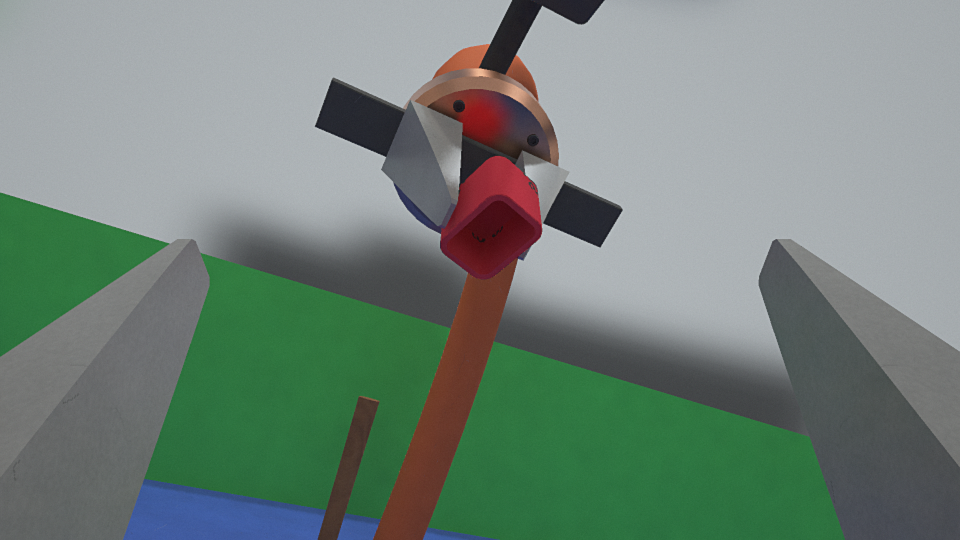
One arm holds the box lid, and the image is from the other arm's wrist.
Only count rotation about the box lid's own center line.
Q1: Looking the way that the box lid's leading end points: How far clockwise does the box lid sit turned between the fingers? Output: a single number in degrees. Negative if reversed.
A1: -18

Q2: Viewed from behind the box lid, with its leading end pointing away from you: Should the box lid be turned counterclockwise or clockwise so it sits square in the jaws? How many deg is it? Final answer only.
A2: Clockwise, 18°

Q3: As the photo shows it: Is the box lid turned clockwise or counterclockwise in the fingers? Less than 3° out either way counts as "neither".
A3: Clockwise

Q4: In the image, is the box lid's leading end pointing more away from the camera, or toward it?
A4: Toward
